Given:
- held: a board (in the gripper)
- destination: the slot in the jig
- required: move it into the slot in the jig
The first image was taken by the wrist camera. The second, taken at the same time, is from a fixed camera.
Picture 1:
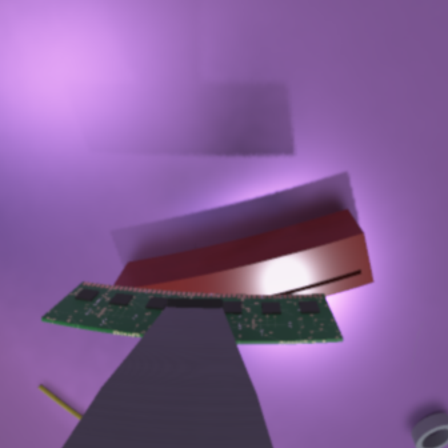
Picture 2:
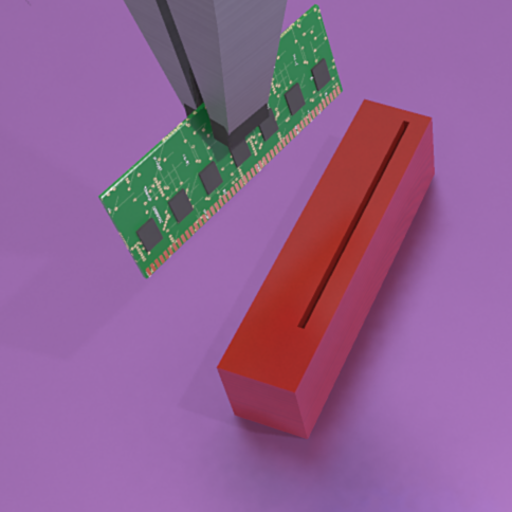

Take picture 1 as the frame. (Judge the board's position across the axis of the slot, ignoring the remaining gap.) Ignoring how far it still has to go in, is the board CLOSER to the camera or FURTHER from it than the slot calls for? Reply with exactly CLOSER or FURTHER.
CLOSER
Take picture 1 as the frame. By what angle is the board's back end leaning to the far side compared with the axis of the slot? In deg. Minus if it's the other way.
-8
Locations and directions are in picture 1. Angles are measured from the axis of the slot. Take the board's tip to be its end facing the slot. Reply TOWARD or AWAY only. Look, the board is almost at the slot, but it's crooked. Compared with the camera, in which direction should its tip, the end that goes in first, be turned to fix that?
TOWARD
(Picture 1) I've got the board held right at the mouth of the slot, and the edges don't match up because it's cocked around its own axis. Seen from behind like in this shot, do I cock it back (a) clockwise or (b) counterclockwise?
b
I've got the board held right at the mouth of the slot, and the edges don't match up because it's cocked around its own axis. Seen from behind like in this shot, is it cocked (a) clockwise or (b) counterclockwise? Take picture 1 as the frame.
a
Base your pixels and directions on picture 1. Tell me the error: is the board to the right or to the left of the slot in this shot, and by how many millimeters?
To the left, 27.4 millimeters
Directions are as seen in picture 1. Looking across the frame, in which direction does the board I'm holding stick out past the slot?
To the left.
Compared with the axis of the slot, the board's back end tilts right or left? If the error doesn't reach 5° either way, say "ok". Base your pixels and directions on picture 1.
ok
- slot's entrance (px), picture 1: (261, 298)
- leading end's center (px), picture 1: (199, 294)
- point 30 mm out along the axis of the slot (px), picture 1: (263, 333)
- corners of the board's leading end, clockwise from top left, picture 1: (88, 282), (317, 293), (317, 296), (88, 285)
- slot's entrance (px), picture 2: (357, 217)
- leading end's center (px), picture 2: (249, 179)
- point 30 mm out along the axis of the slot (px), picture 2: (349, 167)
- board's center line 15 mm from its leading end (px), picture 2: (237, 148)
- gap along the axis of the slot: 34.0 mm
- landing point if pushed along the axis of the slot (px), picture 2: (264, 236)
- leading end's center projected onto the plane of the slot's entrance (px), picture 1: (207, 258)
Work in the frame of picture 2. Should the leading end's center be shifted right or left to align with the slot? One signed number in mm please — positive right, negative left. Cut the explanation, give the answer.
34.6
